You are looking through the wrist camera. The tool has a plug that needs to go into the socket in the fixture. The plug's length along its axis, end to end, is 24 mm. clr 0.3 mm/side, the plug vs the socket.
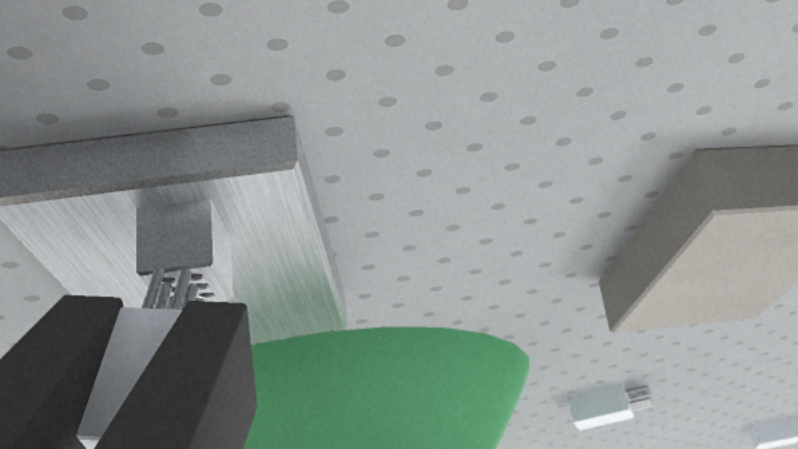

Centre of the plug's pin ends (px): [180, 285]
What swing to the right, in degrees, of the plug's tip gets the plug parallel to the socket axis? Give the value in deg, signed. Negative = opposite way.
-15
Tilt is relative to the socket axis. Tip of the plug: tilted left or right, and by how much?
Right by 15°
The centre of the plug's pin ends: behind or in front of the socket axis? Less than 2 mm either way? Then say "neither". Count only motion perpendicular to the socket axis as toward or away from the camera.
In front
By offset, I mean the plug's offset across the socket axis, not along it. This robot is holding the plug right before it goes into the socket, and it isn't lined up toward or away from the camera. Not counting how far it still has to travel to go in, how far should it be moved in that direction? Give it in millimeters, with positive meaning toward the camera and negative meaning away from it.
-4.4 mm
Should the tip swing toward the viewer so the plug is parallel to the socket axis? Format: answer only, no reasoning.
Yes
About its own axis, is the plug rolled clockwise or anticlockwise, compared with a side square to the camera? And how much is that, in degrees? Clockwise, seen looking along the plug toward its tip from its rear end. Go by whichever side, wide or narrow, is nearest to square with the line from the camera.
Anticlockwise, 23°
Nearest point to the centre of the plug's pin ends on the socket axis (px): [187, 297]
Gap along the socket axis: 1.4 mm
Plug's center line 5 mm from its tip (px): [170, 318]
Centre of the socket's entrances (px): [187, 288]
